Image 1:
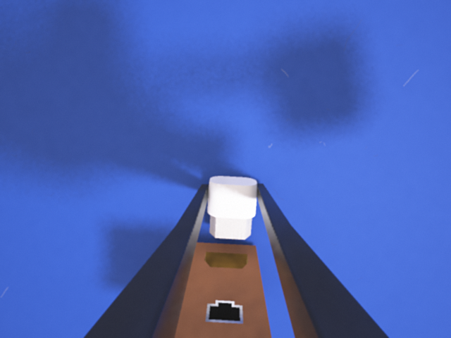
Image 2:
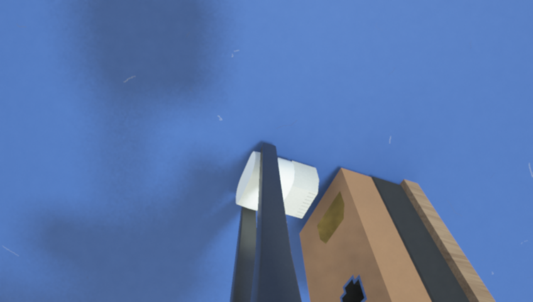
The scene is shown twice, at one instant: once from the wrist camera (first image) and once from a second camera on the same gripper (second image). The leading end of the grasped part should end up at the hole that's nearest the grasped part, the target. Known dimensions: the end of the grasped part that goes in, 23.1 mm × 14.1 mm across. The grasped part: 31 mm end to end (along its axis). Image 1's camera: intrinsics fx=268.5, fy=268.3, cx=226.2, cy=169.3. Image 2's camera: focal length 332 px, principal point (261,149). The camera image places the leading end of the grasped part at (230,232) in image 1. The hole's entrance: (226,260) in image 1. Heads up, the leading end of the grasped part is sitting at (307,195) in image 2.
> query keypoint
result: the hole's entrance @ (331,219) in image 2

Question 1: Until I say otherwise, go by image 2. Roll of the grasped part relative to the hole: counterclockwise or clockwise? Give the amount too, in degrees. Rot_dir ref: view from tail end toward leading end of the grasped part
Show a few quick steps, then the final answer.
Across its leading end, its midline runs from (297,212) to (318,177)
Matched to the hole, that would run from (297,212) to (318,177)
So it's rolled about 0°
=> 0 degrees

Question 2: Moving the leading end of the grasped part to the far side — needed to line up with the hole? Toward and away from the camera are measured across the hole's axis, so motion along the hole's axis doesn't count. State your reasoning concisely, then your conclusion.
Image 2: leading end at (307,195), hole at (331,219)
Image 1: leading end at (230,232), hole at (226,260)
Let g be the gap along the axis, d the offset away from image 2's camera, and s the offset downward in image 2
s ≈ -7.7 mm
In image 2 it looks 12.8 mm out along the axis: 0.89 g + 0.45 d + 0.01 s = 12.8
In image 1 it looks 1.2 mm across the axis (right is positive): -0.63 d - 0.78 s = 1.2
Solving: g = 10.6 mm, d = 7.6 mm
=> no

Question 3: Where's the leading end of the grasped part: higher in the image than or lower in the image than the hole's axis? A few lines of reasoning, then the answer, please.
Leading end at (307,195), hole at (331,219)
Gap along the axis ≈ 10.7 mm
Pushed straight in, it lands at (328,201)
Its miss has a component of 16.7 px toward the top of the picture
Scale that way ≈ 2.18 px/mm
Offset = 16.7 / 2.18 = 7.7 mm
=> higher
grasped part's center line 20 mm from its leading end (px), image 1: (232,199)
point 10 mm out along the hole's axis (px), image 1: (227,243)
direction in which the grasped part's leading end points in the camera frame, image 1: [-0.05, 0.97, 0.24]
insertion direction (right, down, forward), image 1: [-0.05, 0.97, 0.24]
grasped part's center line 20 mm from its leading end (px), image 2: (268,184)
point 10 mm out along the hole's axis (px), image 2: (311,214)
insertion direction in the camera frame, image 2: [0.93, 0.29, 0.21]
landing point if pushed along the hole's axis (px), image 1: (229,249)
